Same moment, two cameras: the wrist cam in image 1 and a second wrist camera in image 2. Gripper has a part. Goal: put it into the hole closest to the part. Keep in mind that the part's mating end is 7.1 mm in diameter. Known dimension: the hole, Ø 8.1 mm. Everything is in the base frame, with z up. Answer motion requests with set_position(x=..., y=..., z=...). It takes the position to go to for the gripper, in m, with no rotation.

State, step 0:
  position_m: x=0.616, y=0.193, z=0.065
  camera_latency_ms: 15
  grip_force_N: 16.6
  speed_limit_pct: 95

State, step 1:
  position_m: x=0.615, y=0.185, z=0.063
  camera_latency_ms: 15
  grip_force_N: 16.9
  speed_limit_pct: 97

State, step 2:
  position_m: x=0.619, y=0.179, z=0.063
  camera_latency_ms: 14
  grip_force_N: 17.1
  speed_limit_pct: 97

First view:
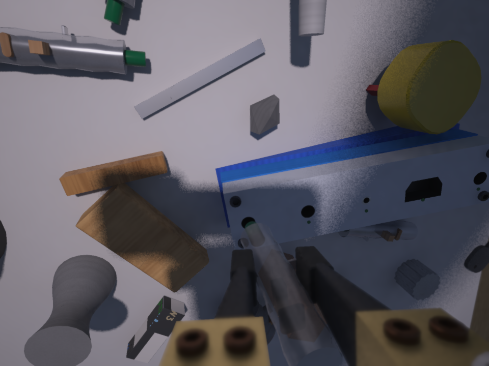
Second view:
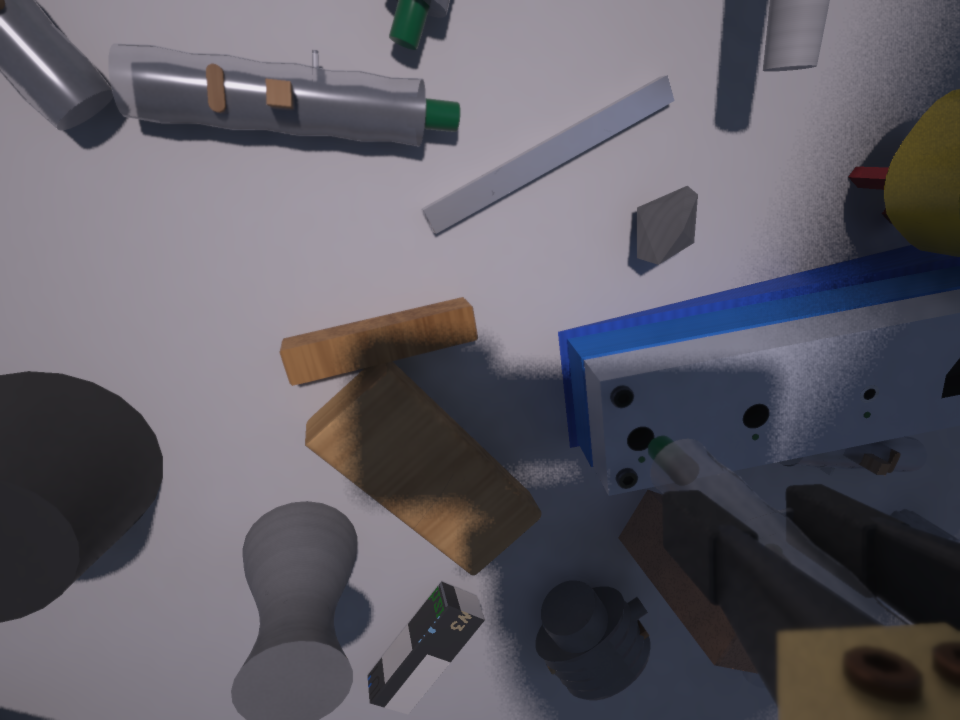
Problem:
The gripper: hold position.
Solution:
set_position(x=0.619, y=0.179, z=0.063)

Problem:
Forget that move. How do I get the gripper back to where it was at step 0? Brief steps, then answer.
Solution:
Now at x=0.619, y=0.179, z=0.063
Move by x=-0.003, y=0.014, z=0.002
x: 0.619 - 0.003 = 0.616
y: 0.179 + 0.014 = 0.193
z: 0.063 + 0.002 = 0.065
Final answer: set_position(x=0.616, y=0.193, z=0.065)
